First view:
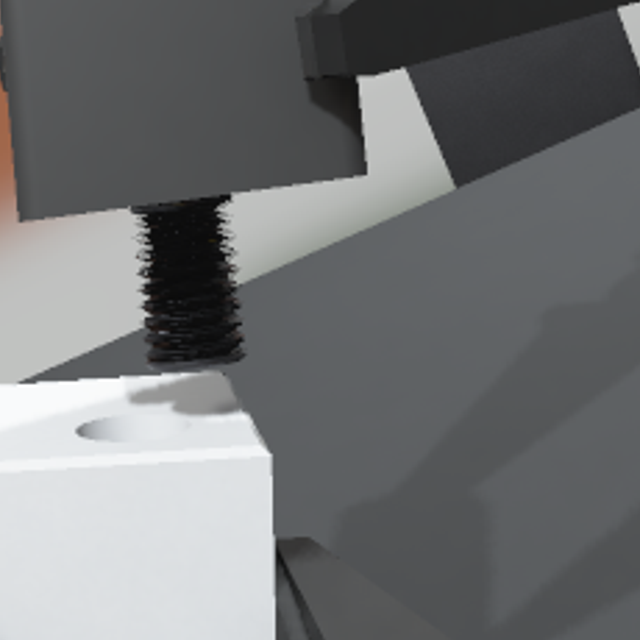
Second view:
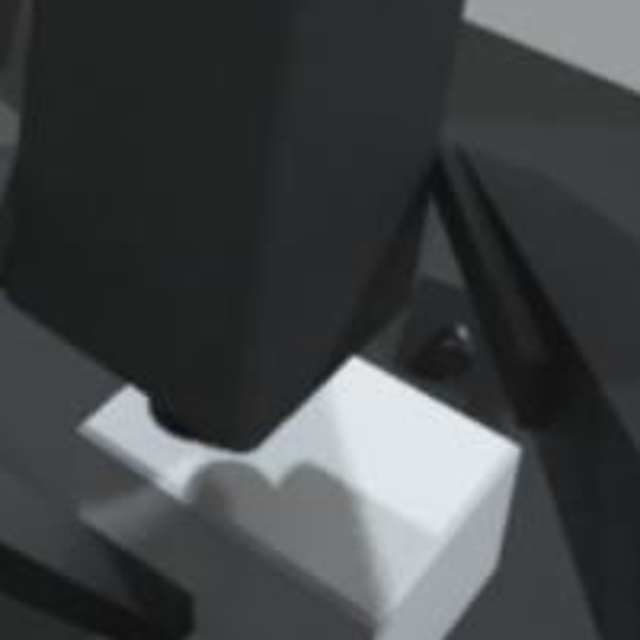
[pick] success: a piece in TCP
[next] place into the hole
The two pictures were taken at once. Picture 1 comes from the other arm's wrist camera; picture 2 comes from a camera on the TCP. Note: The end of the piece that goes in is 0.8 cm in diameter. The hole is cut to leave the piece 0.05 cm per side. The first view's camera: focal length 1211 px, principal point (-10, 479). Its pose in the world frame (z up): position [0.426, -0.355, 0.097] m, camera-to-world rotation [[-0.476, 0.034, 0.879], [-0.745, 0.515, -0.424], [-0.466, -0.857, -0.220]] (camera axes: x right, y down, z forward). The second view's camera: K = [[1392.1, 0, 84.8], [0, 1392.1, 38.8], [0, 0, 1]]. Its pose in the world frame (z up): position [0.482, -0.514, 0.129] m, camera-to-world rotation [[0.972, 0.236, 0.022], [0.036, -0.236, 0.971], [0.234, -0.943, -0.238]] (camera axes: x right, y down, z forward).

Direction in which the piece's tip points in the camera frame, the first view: [0.13, 0.97, 0.21]
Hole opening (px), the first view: (132, 427)
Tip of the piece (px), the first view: (196, 362)
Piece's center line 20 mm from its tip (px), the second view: (220, 215)
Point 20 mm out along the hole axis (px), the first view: (118, 164)
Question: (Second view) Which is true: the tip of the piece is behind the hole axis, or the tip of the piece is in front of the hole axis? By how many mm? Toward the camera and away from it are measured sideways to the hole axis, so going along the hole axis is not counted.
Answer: 4.4 mm in front
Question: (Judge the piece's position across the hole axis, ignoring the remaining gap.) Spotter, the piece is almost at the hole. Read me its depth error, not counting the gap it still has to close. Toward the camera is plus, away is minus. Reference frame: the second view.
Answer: +4.4 mm
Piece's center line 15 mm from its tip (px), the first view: (176, 163)
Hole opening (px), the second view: (226, 410)
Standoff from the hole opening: 4.7 mm
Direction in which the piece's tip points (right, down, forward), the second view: [-0.06, 0.85, 0.53]
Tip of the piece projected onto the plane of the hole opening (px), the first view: (198, 421)
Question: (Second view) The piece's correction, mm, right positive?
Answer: 2.7 mm
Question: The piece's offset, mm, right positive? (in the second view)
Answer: -2.7 mm
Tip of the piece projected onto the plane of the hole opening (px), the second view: (192, 448)
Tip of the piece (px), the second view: (193, 408)
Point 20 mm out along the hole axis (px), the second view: (235, 228)
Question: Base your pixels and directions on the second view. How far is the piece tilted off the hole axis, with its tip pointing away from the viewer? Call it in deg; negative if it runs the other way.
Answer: -1
